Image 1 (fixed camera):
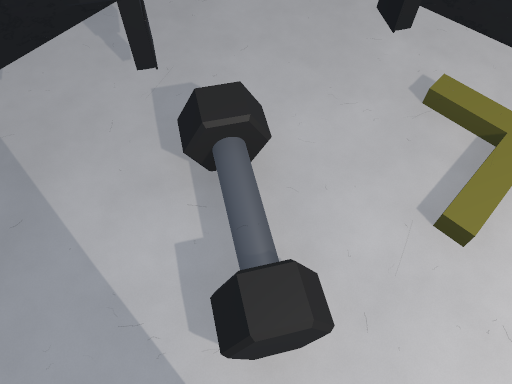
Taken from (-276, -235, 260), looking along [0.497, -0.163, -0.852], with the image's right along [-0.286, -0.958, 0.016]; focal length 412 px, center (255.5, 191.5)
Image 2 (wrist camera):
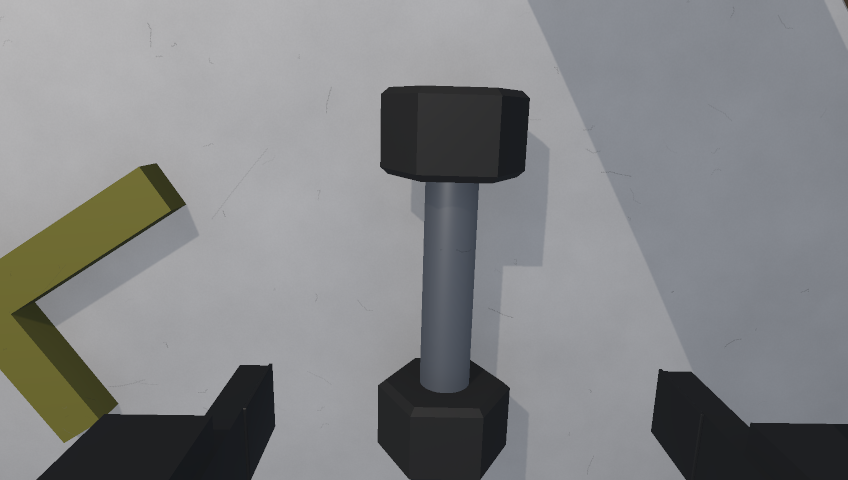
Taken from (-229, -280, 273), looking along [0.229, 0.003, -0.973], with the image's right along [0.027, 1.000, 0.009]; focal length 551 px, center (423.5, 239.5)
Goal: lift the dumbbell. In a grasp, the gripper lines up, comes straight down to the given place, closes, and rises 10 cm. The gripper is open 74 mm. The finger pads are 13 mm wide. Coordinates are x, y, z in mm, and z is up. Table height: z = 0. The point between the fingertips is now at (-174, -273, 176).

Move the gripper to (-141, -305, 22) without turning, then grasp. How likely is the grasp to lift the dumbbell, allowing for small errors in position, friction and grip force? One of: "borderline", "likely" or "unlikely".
unlikely
